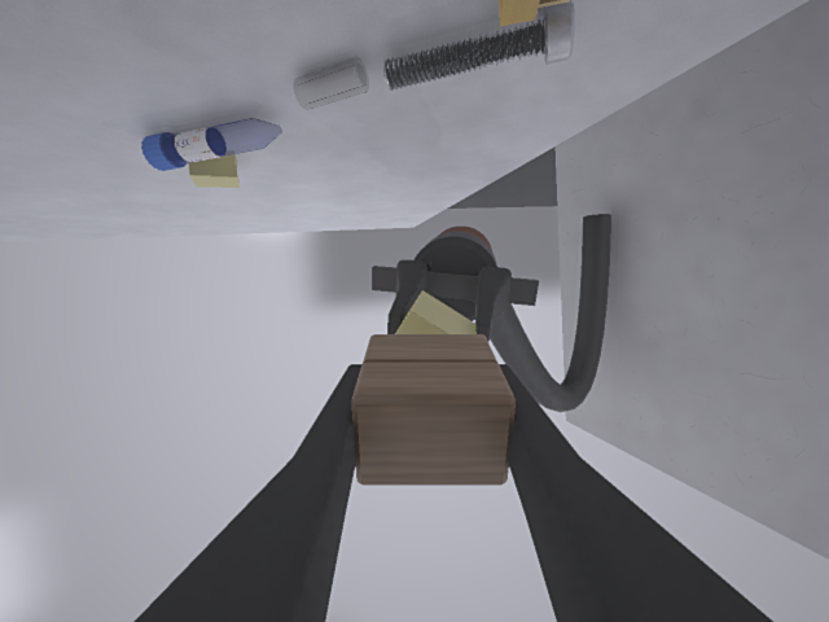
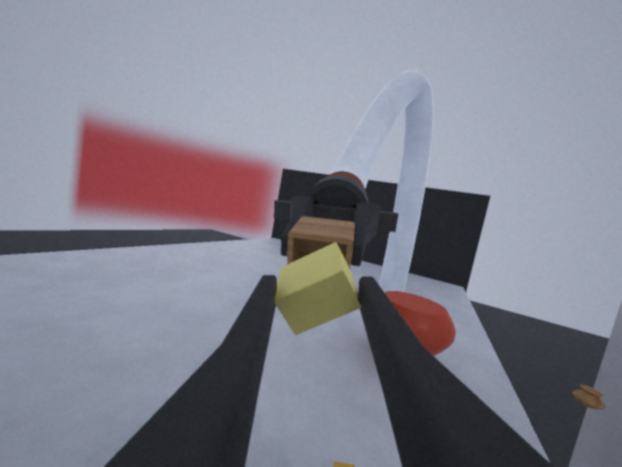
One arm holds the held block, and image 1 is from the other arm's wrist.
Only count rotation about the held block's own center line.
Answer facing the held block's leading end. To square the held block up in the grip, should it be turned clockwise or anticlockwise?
Anticlockwise

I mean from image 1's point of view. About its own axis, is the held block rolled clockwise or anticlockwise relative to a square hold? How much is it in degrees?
28° clockwise

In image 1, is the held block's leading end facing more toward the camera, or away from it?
Toward

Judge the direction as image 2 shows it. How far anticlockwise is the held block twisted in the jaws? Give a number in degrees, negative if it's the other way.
28
